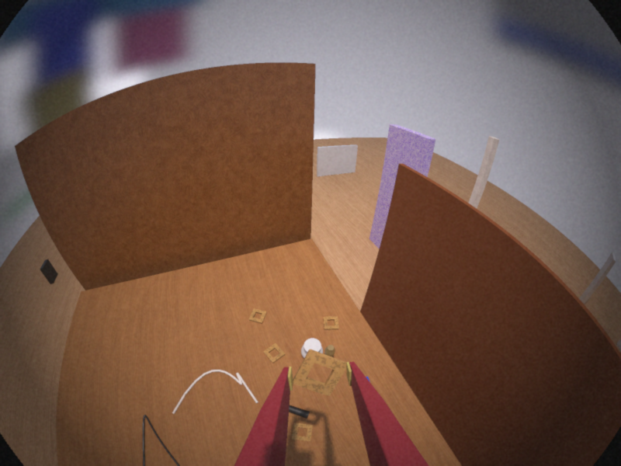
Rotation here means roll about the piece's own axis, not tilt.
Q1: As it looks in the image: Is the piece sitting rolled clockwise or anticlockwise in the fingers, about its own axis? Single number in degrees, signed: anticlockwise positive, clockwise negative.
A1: -29
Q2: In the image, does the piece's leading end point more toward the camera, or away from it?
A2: away
